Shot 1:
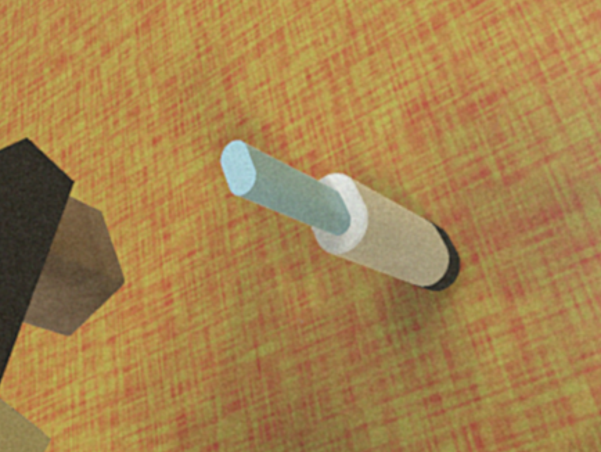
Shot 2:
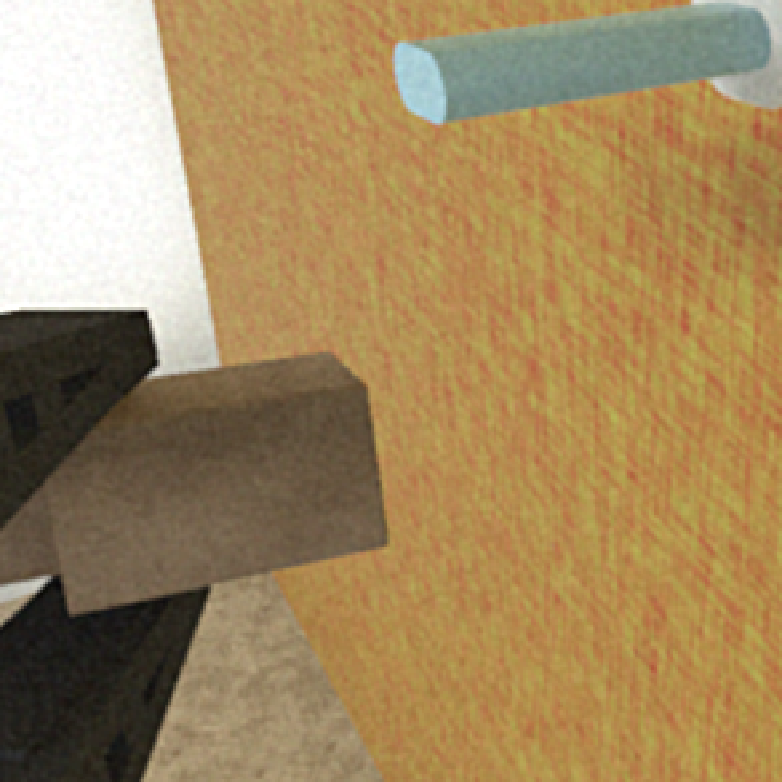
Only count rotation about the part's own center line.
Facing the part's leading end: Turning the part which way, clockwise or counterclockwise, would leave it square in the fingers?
counterclockwise

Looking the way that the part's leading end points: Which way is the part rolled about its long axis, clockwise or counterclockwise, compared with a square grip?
counterclockwise

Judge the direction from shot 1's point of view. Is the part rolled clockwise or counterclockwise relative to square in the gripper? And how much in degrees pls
13.2 degrees counterclockwise
